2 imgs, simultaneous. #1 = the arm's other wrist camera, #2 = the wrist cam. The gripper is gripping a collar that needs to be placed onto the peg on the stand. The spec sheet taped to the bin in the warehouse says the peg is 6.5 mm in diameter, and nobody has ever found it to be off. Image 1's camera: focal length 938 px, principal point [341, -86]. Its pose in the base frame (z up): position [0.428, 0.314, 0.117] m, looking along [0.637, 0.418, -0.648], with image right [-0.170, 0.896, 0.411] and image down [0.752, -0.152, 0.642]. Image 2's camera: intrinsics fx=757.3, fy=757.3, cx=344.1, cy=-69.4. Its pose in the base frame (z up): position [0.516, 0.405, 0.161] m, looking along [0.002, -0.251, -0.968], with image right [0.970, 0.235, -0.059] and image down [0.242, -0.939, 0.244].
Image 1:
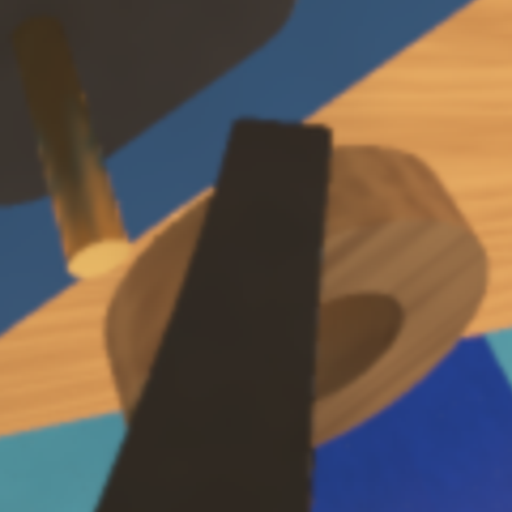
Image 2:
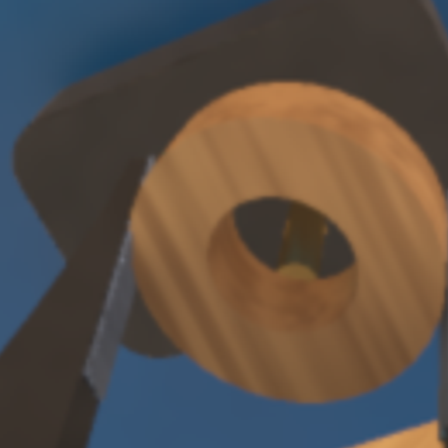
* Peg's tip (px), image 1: [100, 258]
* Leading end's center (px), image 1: [285, 274]
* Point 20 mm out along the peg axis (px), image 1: [153, 450]
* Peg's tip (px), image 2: [295, 282]
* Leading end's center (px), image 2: [300, 218]
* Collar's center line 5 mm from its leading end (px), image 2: [291, 242]
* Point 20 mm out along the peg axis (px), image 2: [275, 397]
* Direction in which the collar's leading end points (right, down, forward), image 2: [0.17, -0.23, 0.96]
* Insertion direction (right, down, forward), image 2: [0.06, -0.24, 0.97]
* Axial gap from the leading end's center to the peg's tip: 9.1 mm
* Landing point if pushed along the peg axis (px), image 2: [307, 178]
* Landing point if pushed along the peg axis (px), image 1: [254, 201]
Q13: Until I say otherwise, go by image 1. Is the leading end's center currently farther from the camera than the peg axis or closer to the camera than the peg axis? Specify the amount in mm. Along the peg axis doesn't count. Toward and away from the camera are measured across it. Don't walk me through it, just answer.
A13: Farther, 1.8 mm
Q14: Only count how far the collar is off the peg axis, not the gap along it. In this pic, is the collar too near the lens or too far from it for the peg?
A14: Too far
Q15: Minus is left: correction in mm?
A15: -17.2 mm
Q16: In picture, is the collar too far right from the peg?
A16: Yes
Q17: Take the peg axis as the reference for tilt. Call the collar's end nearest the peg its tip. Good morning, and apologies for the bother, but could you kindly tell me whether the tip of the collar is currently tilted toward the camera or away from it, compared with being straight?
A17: Away
